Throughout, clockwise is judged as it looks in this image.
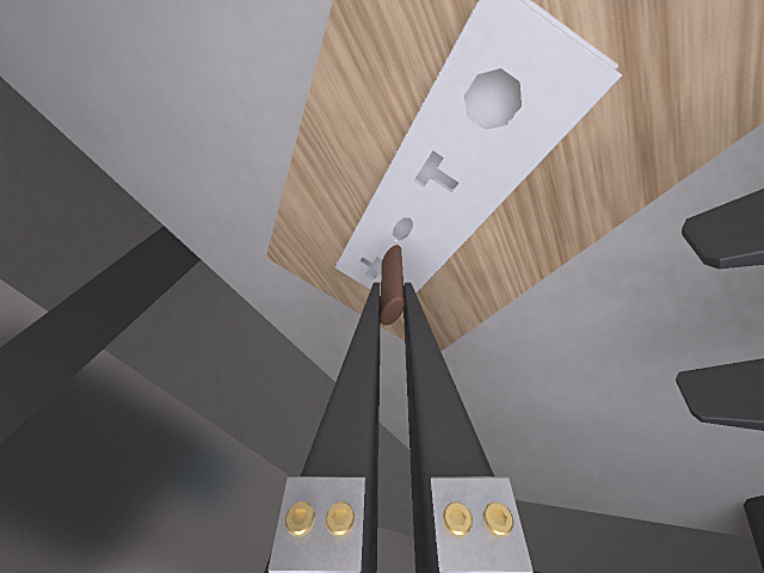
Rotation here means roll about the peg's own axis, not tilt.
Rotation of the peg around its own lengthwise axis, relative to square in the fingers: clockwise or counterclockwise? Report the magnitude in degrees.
Clockwise, 24°
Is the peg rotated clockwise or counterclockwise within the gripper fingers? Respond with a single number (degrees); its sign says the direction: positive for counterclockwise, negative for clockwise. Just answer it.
-24
